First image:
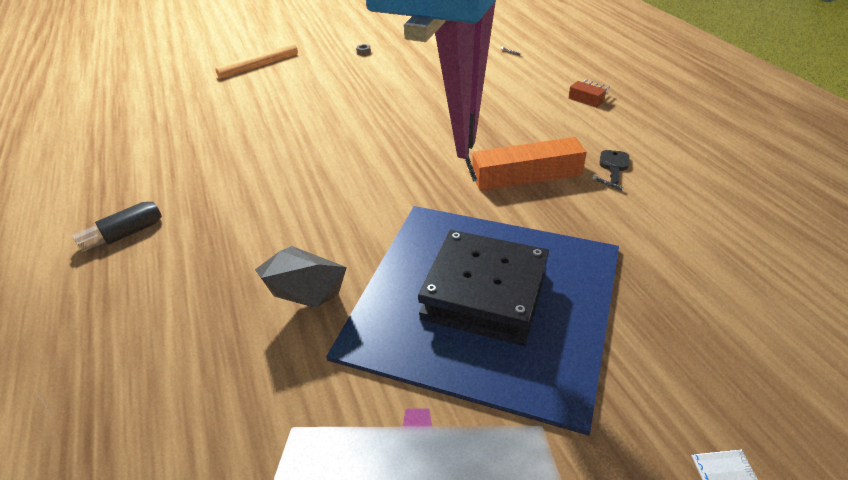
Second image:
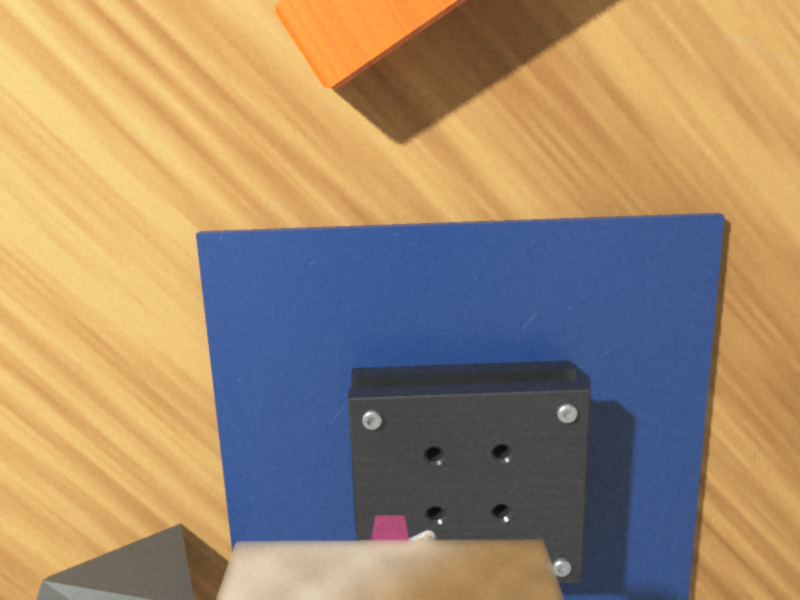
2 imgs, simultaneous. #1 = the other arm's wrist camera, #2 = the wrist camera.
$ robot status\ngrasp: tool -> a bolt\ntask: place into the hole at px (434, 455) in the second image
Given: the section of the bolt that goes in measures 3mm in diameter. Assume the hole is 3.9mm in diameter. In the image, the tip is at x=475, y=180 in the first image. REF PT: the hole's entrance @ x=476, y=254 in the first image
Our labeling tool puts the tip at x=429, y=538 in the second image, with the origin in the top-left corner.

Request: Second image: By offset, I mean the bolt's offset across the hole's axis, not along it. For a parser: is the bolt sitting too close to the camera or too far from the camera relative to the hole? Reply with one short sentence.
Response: It is too close to the camera.
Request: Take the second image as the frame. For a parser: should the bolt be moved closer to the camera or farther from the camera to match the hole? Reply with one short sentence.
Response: It should be moved farther from the camera.
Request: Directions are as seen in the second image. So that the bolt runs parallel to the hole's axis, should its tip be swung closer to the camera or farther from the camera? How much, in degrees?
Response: Can't tell exactly from this view: somewhere between 36° closer and 1° closer. I'd look again from closer, or from another side.
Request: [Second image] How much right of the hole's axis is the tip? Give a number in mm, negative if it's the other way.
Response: -2.8
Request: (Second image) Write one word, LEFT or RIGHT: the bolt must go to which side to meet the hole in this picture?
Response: RIGHT
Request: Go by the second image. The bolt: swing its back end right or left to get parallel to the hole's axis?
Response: right
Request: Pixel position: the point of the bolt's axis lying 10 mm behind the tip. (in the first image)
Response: x=468, y=162
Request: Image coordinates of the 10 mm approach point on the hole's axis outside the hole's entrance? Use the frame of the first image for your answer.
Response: x=476, y=240
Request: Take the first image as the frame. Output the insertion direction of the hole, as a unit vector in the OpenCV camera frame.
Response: [0.04, 0.75, 0.66]
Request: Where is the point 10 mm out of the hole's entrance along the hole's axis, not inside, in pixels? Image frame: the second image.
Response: x=437, y=477
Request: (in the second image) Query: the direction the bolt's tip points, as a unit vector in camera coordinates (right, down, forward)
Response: [0.47, 0.07, 0.88]
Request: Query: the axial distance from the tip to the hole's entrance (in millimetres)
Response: 43.6
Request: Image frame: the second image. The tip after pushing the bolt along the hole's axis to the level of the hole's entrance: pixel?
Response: x=419, y=429
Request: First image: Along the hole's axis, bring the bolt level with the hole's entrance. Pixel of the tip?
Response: x=473, y=244
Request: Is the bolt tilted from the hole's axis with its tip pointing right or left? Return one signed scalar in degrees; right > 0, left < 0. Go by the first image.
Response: 22
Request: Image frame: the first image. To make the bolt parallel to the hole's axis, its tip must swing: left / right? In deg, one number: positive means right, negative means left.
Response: -22
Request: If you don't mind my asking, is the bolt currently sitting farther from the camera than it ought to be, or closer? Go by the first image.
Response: farther
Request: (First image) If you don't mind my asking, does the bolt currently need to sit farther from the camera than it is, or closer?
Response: closer
